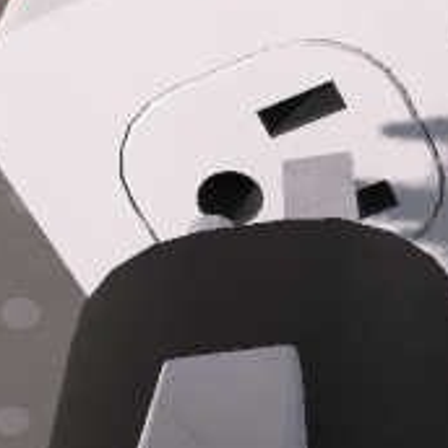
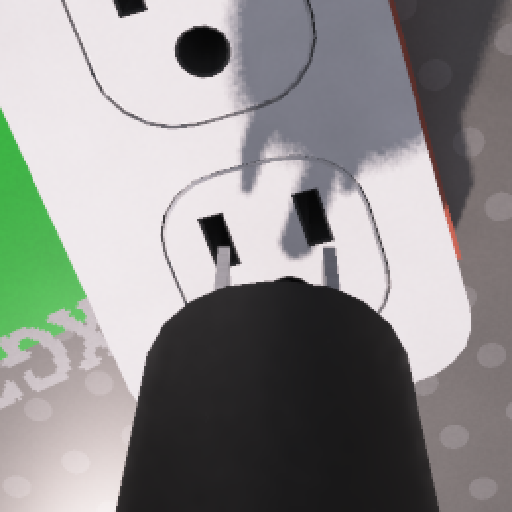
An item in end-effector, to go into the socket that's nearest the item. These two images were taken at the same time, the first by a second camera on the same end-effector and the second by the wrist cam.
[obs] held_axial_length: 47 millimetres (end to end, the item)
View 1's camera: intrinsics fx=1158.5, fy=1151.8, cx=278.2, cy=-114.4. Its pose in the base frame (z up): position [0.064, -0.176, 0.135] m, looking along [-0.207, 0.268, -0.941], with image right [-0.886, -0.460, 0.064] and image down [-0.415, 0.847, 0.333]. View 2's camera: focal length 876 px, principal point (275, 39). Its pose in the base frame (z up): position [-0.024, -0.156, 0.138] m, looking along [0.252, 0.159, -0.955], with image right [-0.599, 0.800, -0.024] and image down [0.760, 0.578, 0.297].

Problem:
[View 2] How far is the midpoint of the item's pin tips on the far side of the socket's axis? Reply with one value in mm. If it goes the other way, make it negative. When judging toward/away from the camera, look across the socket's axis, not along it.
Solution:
+0.8

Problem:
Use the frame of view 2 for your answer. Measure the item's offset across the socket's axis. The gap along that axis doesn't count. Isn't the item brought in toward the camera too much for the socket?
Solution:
No
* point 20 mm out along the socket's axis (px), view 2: (276, 369)

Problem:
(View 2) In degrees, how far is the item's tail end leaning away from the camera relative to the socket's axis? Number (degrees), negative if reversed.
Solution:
-0.6
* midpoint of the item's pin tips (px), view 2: (276, 301)
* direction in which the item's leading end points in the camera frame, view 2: [0.00, -0.35, 0.94]
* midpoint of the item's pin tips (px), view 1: (273, 223)
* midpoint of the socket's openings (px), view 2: (277, 261)
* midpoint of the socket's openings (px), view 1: (282, 177)
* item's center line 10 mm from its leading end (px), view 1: (274, 297)
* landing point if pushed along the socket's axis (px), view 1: (274, 178)
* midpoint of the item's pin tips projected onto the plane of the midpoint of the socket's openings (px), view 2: (276, 266)

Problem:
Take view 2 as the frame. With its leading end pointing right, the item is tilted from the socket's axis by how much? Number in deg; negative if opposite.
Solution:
-0.3

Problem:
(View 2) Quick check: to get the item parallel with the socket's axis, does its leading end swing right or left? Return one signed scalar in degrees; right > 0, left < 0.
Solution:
+0.3
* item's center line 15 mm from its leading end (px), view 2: (276, 388)

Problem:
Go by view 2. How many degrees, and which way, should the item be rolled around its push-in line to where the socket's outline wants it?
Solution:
16.5° counterclockwise.
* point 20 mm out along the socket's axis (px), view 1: (282, 319)

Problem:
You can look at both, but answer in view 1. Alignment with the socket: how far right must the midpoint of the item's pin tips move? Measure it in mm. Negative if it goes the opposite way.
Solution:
+0.8
